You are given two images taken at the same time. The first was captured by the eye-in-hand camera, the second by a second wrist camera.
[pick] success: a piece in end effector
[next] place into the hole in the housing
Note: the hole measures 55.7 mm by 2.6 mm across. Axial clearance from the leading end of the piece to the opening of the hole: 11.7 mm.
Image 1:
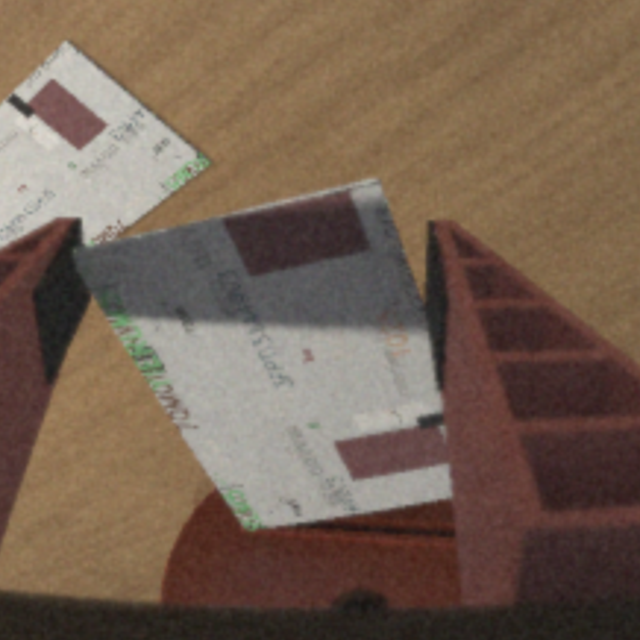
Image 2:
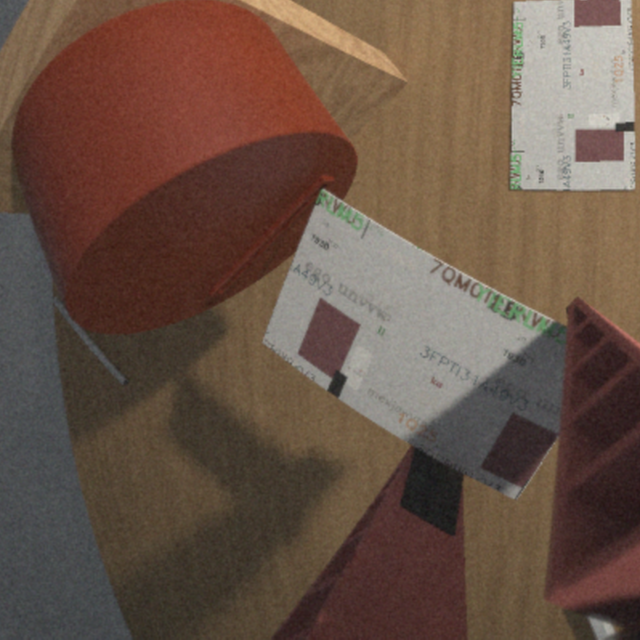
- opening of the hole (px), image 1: (373, 527)
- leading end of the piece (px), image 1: (364, 511)
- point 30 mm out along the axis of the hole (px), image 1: (388, 452)
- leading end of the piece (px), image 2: (289, 270)
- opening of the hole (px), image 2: (268, 243)
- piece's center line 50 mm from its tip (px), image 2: (437, 367)
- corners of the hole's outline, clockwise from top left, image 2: (323, 184), (328, 184), (222, 292), (217, 293)
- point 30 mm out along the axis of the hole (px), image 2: (326, 325)
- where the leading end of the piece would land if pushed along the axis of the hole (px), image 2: (267, 237)
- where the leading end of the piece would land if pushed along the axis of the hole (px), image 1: (359, 538)

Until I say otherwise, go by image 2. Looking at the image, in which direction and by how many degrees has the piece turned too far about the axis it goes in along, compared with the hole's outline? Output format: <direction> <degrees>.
counterclockwise 2

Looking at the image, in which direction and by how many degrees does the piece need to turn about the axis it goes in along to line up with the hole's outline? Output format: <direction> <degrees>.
clockwise 2

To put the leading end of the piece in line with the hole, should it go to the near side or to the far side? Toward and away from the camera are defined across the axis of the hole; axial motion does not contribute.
far side

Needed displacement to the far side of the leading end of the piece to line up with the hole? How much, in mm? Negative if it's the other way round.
4.3

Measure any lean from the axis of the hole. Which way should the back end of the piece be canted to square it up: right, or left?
It should be canted left.

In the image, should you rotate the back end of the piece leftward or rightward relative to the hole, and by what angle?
Leftward, 18°

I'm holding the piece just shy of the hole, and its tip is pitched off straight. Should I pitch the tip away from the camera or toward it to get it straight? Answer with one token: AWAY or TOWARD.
TOWARD

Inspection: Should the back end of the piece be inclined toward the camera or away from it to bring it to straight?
The back end should be inclined 12° away from the camera.

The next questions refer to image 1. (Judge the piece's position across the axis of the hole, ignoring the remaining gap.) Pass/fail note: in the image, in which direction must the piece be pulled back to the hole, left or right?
Right
